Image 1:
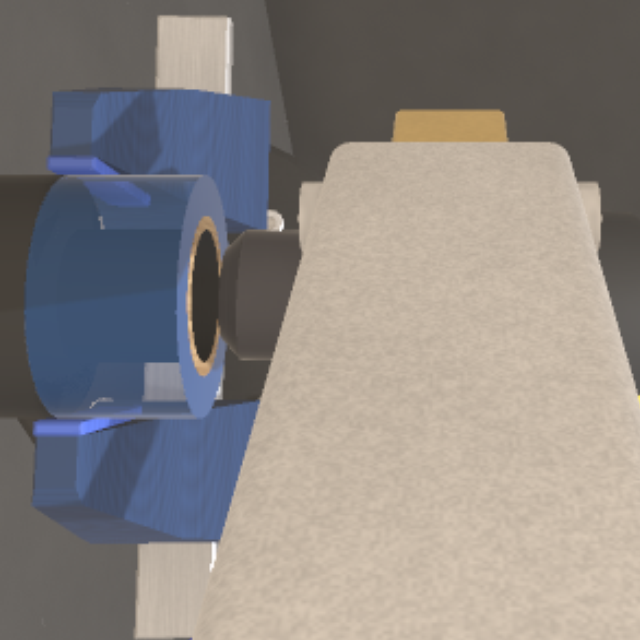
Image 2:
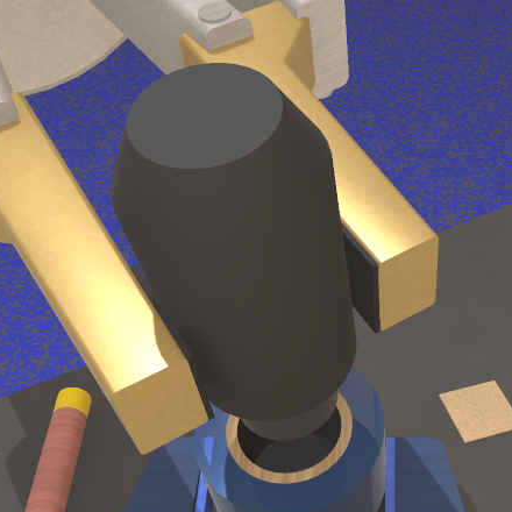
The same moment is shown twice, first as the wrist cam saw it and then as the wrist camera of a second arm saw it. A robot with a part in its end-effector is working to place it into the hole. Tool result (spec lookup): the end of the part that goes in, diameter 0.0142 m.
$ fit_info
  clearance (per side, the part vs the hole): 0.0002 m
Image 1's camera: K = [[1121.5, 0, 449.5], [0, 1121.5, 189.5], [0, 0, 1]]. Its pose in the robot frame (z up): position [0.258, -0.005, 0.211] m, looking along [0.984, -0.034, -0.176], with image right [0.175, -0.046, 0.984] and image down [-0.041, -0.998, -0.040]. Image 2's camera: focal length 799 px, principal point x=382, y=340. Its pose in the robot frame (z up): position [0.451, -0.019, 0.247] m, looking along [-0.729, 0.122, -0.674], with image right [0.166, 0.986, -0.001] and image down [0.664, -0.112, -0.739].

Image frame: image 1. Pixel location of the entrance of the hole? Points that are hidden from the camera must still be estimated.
x=205, y=295

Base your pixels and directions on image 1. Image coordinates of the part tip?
x=225, y=293

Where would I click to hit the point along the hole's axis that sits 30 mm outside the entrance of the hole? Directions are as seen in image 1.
x=476, y=295

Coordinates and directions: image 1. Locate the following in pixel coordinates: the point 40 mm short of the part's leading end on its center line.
x=590, y=304

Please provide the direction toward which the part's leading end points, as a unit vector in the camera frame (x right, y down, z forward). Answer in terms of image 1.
[-1.00, -0.04, -0.06]

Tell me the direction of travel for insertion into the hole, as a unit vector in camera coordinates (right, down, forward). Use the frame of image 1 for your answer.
[-1.00, 0.00, 0.00]

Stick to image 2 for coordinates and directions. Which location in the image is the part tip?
x=289, y=401

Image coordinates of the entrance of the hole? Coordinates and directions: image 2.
x=289, y=426

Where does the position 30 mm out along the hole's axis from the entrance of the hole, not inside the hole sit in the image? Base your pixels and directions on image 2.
x=259, y=285

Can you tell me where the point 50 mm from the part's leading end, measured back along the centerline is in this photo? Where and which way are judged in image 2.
x=207, y=121

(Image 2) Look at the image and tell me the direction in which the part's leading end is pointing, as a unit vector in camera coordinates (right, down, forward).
[0.05, 0.55, 0.83]

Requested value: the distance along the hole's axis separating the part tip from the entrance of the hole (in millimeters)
2.6 mm

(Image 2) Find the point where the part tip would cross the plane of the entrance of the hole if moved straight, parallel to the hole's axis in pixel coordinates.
x=291, y=411

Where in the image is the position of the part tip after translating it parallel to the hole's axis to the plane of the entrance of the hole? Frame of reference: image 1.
x=200, y=293

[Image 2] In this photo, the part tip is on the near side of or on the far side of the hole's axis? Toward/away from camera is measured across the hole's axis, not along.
Far side

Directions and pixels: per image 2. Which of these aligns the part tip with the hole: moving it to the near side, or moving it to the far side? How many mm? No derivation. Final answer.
Near side, 2.4 mm

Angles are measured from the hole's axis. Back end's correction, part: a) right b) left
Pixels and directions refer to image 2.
a

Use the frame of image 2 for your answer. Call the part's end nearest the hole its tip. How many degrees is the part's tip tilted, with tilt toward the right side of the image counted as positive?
2°

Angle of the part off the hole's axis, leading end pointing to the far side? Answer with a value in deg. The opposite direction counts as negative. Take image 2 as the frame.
3

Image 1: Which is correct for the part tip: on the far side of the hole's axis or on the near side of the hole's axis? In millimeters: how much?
Near side, 2.4 mm

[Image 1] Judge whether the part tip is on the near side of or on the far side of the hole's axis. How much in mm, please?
Near side, 2.4 mm
